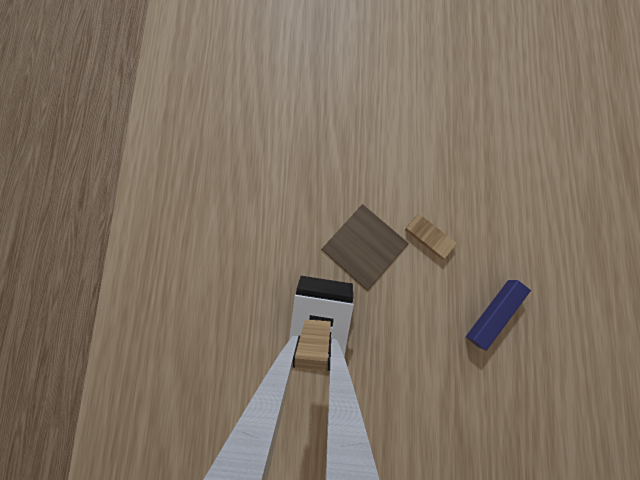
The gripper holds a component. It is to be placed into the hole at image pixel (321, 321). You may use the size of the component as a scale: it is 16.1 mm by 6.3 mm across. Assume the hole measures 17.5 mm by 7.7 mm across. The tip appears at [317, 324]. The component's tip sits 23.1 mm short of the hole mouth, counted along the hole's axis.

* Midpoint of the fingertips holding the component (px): [314, 341]
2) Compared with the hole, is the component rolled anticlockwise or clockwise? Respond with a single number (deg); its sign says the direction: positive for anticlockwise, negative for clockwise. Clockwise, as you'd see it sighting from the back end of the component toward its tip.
5
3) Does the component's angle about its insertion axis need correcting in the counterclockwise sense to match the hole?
No.
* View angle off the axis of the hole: 29 degrees
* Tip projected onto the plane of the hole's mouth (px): [320, 307]
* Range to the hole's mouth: 20.5 cm
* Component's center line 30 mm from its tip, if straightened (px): [313, 354]
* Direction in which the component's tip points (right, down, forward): [0.08, -0.21, 0.97]
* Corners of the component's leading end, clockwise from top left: [305, 319], [330, 321], [329, 329], [305, 327]
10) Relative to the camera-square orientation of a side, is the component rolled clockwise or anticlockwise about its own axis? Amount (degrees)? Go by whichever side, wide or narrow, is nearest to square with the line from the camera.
Anticlockwise, 6 degrees
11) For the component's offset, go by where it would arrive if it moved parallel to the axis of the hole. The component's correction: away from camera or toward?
Away from the camera.
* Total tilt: 1 degree
